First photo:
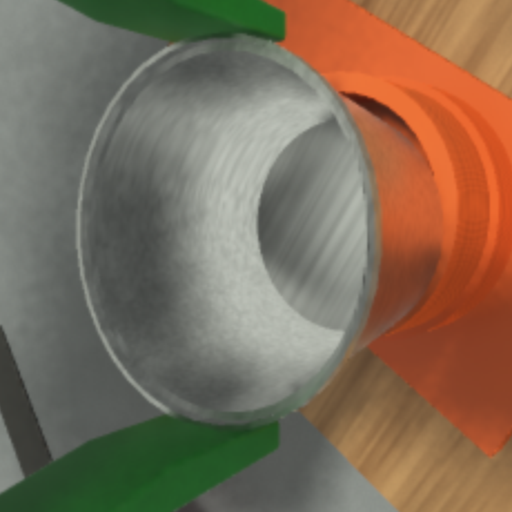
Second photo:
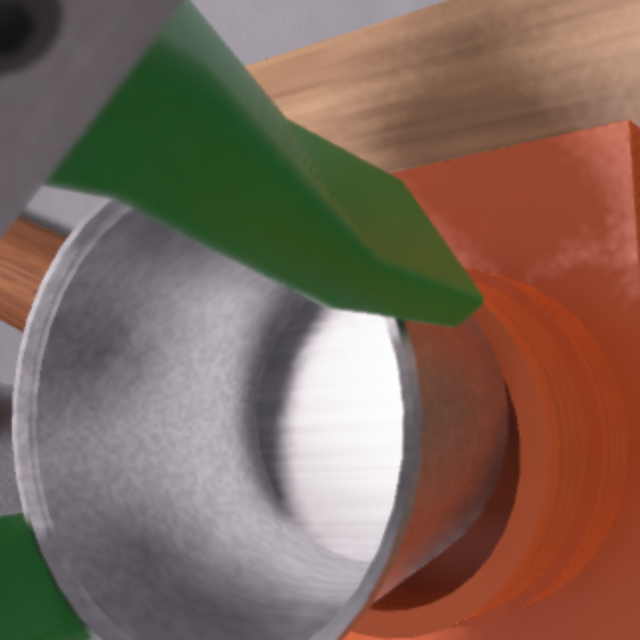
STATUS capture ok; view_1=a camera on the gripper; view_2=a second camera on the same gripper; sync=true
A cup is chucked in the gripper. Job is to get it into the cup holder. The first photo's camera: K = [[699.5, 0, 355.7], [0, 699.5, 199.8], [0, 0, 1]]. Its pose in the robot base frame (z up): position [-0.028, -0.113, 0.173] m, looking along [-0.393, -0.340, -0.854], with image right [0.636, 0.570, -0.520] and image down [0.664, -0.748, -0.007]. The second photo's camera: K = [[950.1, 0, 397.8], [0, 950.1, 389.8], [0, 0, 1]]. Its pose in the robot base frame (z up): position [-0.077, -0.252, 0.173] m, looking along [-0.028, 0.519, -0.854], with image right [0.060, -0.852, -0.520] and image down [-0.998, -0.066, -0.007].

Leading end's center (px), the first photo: (342, 224)
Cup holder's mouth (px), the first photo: (331, 208)
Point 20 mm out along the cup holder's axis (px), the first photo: (275, 208)
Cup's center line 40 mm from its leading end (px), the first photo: (214, 230)
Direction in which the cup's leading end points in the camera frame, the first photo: [0.52, 0.01, 0.85]
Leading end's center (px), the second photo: (372, 418)
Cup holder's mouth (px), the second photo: (374, 450)
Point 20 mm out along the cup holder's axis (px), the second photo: (298, 457)
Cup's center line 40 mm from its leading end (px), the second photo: (197, 424)
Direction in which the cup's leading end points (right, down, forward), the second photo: [0.52, 0.01, 0.85]
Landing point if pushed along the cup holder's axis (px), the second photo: (376, 418)
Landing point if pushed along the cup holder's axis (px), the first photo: (345, 224)
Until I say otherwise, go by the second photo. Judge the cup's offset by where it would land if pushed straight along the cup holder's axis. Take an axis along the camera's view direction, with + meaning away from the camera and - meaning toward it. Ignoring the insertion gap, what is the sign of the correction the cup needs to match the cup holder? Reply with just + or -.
+
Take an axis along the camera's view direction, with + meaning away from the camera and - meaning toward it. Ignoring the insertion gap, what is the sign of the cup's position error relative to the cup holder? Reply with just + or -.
-
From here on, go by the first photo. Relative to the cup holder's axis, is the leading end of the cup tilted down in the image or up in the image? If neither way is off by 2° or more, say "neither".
neither
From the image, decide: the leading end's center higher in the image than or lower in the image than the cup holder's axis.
Lower
